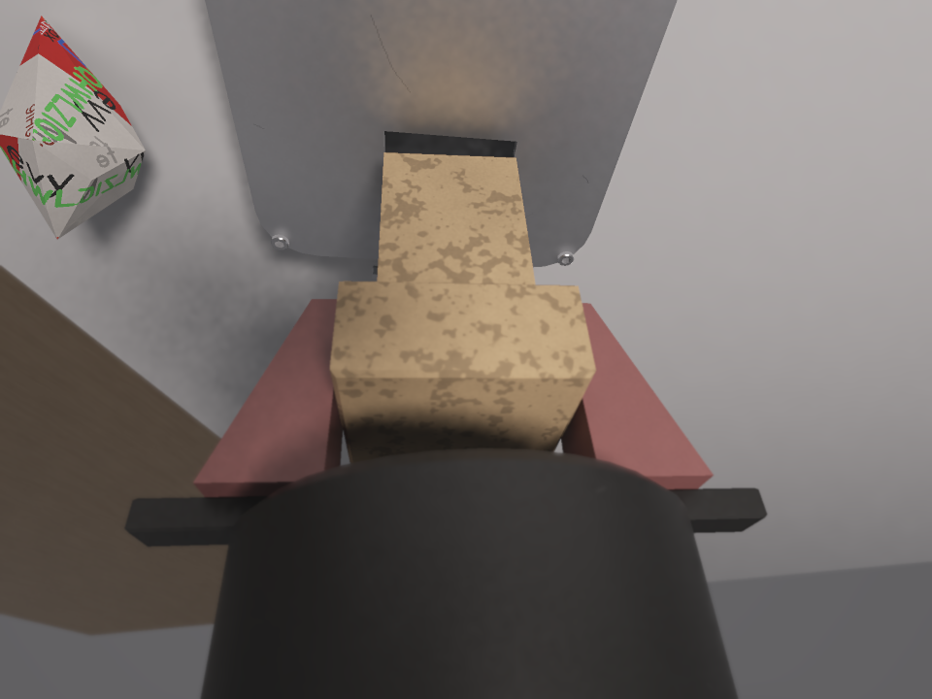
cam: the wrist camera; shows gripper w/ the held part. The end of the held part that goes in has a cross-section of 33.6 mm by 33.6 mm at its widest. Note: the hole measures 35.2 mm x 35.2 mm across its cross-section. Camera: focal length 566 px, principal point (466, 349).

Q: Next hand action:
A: Tilt the held part's rear end 3° to the near side, pivoting on its tip. Shift the held part 1.1 mm to the far side. Then guide it straight in.
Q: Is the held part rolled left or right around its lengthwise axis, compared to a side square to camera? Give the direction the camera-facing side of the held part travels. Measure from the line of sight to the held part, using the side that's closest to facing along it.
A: Right
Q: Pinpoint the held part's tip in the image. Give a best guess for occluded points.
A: (446, 203)
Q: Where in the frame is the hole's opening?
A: (446, 191)
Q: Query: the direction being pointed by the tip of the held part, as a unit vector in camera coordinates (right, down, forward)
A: [-0.05, -0.83, 0.56]
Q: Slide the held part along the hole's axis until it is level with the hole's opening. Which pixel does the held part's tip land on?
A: (446, 188)
